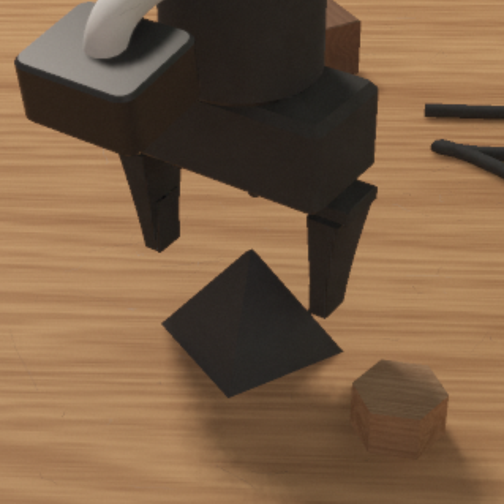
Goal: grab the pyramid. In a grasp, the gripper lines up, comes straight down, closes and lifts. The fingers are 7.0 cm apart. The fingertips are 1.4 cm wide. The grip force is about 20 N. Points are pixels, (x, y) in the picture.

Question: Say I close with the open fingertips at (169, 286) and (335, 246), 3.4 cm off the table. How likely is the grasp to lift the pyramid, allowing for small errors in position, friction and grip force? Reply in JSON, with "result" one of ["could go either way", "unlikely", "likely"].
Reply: {"result": "could go either way"}
